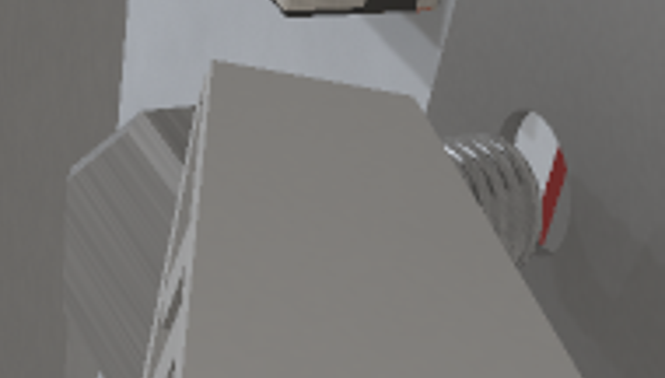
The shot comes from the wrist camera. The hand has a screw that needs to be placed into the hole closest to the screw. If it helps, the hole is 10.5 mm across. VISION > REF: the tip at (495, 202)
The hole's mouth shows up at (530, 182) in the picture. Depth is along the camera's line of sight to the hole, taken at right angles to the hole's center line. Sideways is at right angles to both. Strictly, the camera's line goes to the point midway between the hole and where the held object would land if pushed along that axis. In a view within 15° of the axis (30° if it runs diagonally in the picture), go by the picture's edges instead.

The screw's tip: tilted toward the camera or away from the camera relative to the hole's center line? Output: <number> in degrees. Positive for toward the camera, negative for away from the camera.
-17
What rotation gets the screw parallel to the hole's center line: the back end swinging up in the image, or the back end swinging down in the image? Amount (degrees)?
Up, 2°
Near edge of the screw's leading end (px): (543, 196)
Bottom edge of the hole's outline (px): (542, 257)
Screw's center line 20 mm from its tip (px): (286, 238)
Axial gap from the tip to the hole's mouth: 3.4 mm
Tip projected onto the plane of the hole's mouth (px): (534, 197)
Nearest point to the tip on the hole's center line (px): (491, 186)
